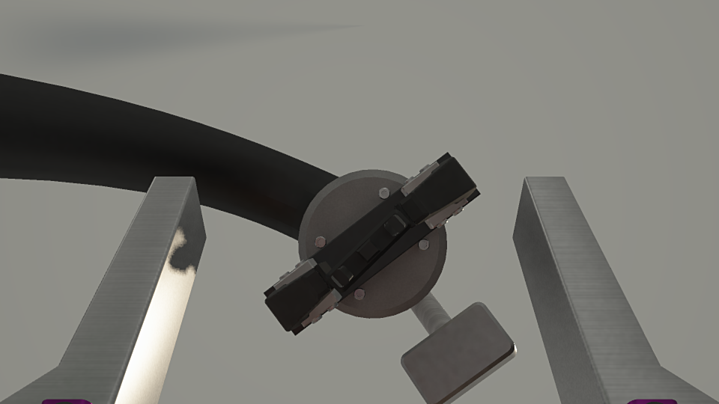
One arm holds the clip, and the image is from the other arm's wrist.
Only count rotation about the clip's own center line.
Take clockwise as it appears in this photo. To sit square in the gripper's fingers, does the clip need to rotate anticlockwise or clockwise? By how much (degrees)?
7° clockwise
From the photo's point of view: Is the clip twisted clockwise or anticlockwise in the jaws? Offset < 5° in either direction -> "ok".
Anticlockwise
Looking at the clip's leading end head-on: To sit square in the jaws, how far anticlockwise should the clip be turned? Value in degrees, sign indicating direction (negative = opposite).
-7
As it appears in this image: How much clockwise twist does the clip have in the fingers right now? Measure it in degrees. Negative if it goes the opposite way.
-7
